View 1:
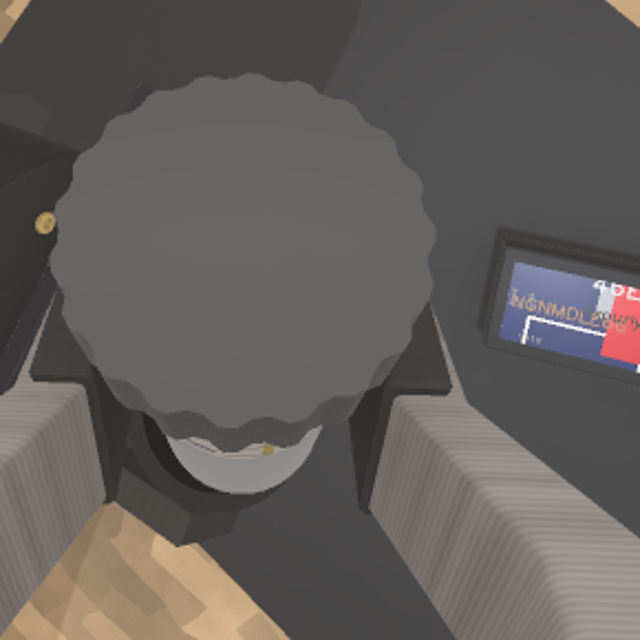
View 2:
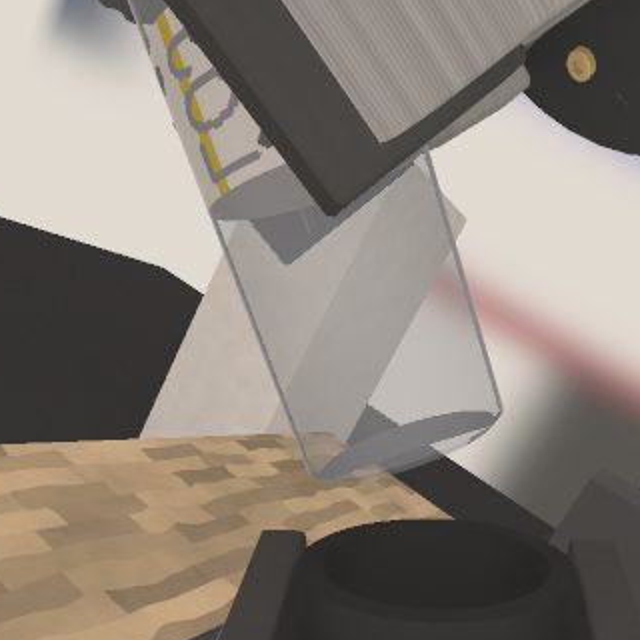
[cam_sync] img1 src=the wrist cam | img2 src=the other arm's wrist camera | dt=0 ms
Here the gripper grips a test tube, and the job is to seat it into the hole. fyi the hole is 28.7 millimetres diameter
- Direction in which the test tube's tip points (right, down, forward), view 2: [0.31, 0.92, 0.23]
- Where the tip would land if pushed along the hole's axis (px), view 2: [405, 548]
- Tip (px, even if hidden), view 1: [241, 404]
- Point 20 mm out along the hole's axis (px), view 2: [438, 402]
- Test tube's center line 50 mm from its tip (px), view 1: [242, 294]
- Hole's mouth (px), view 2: [435, 559]
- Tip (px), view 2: [407, 443]
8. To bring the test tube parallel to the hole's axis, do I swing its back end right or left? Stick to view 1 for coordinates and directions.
Left
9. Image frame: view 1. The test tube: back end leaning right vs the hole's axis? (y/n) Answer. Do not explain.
Yes
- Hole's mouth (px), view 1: [218, 407]
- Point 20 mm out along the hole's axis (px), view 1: [208, 424]
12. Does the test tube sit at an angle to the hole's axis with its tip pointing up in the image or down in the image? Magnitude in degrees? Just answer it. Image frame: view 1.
Down, 19°
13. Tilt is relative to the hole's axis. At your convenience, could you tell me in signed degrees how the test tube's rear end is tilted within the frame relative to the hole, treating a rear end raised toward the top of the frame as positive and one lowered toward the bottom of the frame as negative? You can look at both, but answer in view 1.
+19°
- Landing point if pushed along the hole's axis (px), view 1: [244, 395]
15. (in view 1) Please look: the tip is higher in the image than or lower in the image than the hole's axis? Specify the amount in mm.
Higher, 2 mm
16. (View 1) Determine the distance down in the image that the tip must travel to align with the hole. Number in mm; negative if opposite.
2
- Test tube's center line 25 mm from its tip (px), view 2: [342, 251]
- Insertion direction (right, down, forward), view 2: [-0.02, 0.99, 0.17]
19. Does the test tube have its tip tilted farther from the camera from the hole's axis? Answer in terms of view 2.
Yes
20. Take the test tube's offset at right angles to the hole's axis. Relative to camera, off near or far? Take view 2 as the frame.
Far
